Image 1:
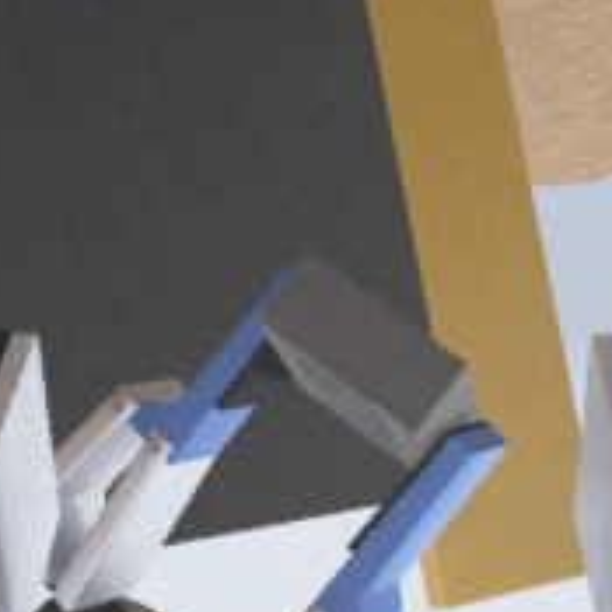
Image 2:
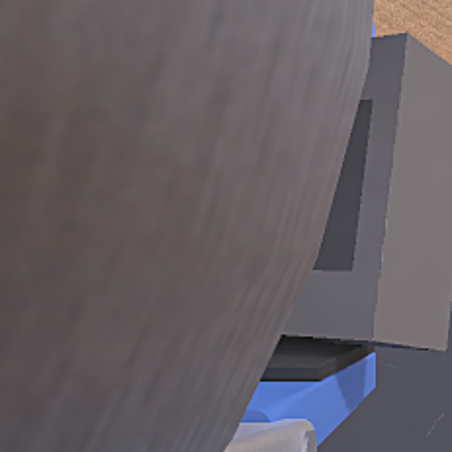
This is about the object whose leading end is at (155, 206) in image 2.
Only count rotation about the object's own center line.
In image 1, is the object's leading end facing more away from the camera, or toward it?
Toward
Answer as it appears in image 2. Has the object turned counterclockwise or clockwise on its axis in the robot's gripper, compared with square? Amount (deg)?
9° clockwise
